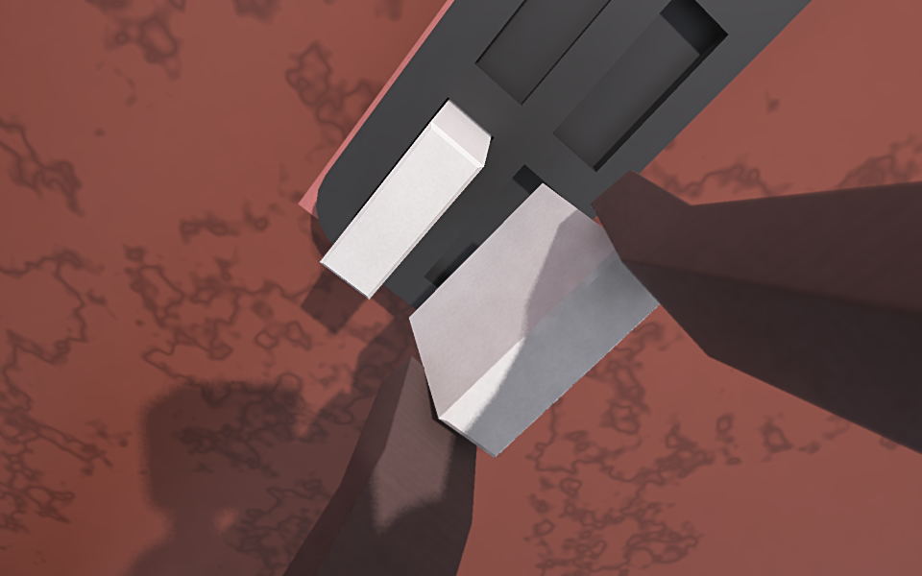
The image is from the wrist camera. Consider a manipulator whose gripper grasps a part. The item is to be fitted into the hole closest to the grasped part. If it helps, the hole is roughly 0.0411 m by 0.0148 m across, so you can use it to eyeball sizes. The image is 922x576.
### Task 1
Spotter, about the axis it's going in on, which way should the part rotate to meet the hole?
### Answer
Counterclockwise

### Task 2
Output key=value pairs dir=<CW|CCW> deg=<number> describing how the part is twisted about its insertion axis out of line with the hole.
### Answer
dir=CW deg=6

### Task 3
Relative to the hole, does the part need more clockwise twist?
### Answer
No.

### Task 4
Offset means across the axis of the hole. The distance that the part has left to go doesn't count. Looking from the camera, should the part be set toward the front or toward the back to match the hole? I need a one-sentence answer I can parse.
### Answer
It should be set toward the back.

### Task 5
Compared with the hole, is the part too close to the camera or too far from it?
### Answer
Too close

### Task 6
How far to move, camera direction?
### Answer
4.4 mm away from the camera.

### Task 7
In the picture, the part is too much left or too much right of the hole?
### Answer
Too much right

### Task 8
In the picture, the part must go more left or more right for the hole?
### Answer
More left

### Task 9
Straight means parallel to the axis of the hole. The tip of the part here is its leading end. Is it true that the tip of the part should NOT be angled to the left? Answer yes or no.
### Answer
yes

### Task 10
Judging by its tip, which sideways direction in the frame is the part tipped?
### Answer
Left

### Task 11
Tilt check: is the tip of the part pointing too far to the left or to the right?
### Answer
left

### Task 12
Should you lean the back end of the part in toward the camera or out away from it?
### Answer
away

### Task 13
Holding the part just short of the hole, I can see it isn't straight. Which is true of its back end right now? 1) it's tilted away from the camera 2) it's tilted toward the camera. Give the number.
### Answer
2

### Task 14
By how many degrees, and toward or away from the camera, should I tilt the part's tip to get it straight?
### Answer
2 degrees, toward the camera.
